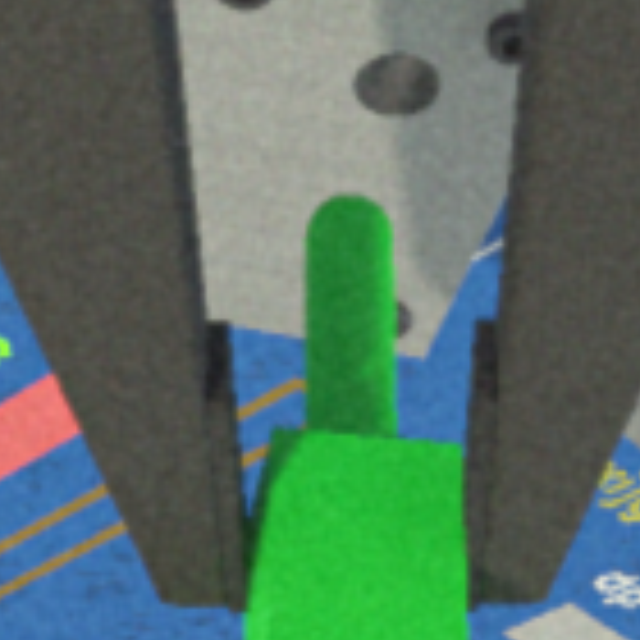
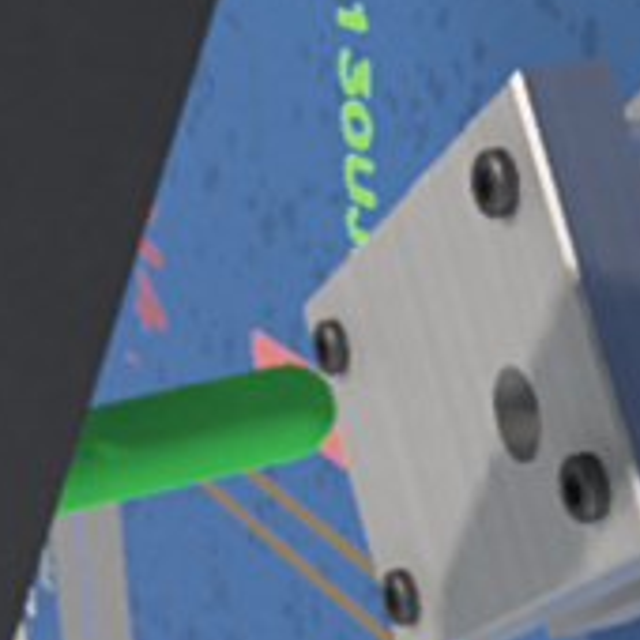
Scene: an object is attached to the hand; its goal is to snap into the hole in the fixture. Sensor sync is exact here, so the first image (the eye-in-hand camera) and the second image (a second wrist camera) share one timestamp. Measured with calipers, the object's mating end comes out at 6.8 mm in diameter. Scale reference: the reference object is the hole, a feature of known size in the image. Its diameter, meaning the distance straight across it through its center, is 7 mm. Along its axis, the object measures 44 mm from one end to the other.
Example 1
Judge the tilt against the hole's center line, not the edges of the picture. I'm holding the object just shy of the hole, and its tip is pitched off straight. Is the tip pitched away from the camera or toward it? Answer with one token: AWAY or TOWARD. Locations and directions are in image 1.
TOWARD
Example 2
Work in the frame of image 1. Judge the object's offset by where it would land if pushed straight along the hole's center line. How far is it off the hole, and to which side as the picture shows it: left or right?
3.9 mm to the left
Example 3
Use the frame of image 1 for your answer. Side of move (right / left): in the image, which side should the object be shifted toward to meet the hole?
Right
